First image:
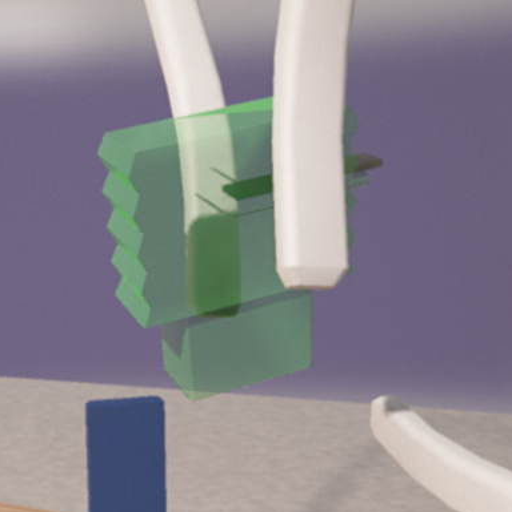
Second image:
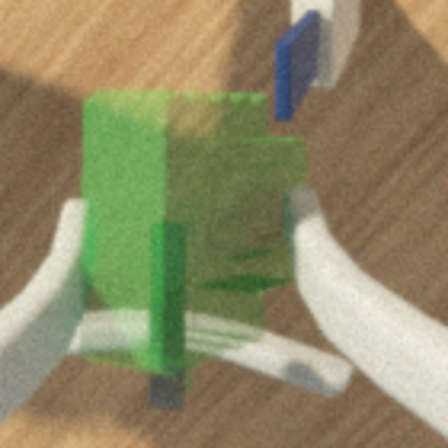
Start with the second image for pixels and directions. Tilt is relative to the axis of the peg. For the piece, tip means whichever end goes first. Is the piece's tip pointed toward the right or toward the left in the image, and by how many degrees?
Toward the right, 19°
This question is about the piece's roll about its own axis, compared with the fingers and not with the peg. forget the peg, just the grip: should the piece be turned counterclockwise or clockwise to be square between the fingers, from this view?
counterclockwise
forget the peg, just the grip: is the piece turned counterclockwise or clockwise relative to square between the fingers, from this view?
clockwise
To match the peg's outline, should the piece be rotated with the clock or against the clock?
with
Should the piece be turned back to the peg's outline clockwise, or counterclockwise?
clockwise
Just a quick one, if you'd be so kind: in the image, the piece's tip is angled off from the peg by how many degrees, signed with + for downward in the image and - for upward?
+10°
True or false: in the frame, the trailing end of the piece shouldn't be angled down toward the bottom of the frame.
False
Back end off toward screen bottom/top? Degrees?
Toward screen top, 10°
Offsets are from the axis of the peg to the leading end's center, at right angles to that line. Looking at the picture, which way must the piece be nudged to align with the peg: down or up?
Up
